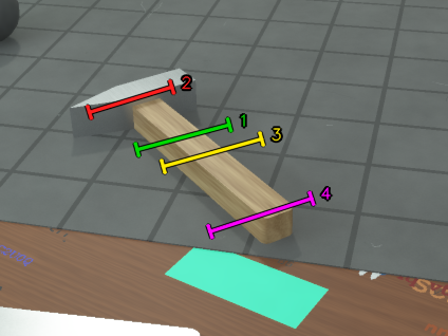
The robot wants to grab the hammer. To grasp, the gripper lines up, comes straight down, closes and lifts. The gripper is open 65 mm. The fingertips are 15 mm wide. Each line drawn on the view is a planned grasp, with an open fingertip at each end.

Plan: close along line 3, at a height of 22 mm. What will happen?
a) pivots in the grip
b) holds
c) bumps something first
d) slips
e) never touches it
e
